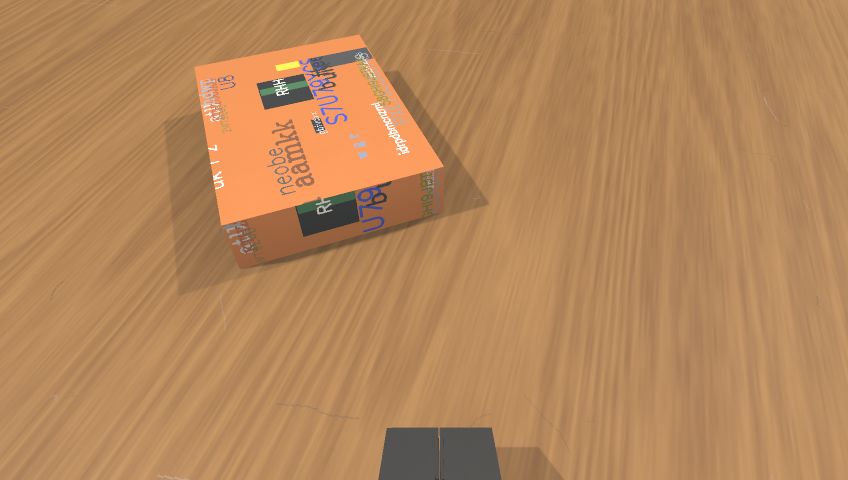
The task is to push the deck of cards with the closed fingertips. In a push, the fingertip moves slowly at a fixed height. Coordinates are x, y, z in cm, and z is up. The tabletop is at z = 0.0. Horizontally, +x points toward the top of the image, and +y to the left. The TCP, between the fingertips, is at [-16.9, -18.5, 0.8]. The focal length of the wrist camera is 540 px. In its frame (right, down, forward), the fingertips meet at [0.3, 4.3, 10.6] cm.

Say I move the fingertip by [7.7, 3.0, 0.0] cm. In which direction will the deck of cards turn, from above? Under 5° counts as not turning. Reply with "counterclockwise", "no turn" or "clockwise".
no turn

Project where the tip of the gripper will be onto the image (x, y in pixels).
[333, 196]
